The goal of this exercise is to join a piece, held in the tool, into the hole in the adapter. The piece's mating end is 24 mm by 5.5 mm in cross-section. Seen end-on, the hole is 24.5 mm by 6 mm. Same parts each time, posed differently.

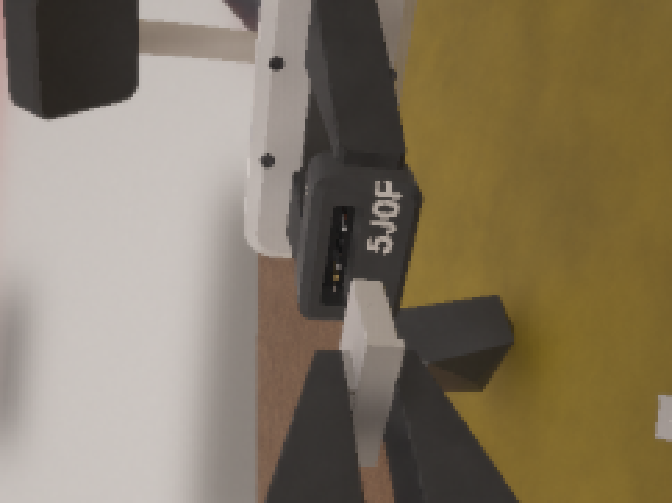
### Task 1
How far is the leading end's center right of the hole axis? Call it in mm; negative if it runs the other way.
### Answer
0.2

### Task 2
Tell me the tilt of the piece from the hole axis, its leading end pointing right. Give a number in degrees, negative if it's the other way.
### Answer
0

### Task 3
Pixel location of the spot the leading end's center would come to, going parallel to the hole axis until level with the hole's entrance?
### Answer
[341, 257]

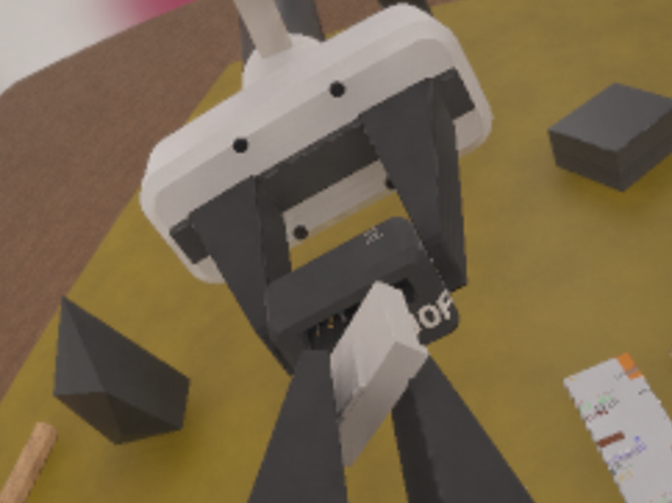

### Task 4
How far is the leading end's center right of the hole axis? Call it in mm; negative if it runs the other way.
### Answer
-1.2

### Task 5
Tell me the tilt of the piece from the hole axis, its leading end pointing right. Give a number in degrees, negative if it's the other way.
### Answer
2

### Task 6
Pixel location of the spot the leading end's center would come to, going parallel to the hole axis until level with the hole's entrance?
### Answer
[348, 303]

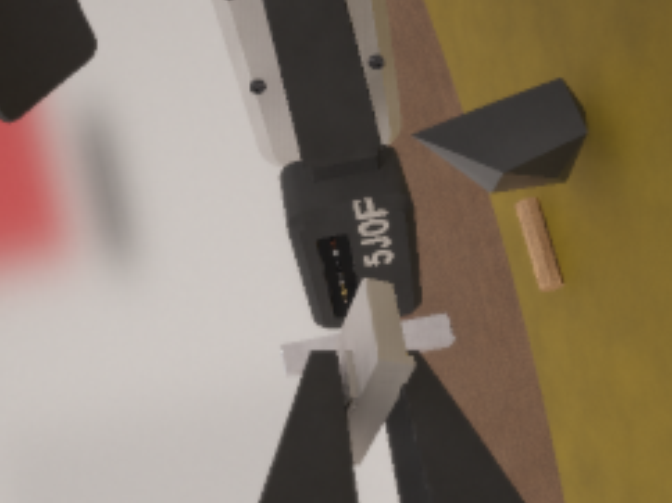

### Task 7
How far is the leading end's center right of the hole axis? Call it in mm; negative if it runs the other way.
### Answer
1.0

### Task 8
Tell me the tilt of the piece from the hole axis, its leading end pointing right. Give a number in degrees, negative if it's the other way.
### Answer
2

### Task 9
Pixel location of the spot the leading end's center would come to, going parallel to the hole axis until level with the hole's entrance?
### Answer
[344, 272]

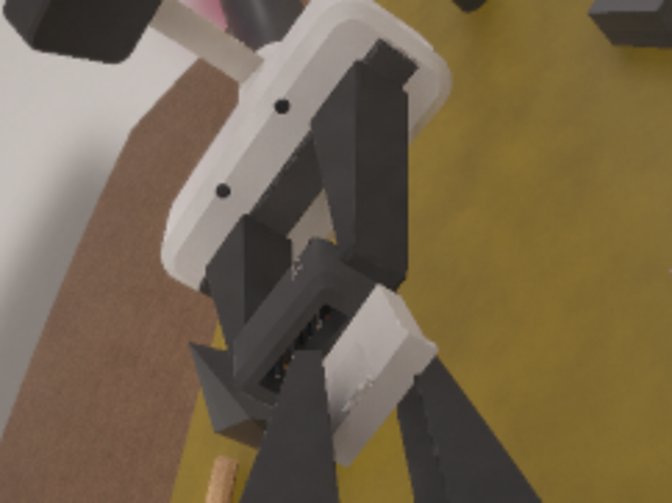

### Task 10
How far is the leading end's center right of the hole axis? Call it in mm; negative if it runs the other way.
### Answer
9.9

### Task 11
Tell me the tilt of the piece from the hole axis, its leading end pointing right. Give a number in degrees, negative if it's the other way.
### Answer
-6

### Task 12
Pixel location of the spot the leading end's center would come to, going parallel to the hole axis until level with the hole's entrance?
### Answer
[345, 302]

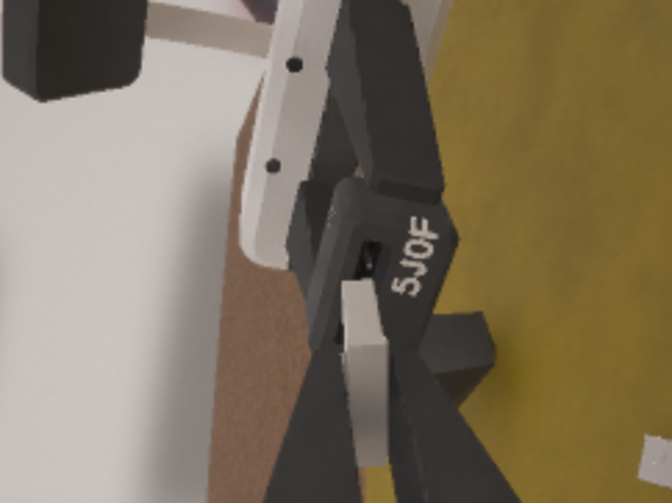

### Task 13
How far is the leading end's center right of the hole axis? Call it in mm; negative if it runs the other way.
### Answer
-2.0

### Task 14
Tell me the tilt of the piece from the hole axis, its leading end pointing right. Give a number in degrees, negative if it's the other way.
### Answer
1

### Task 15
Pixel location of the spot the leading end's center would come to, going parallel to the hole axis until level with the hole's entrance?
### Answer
[352, 299]
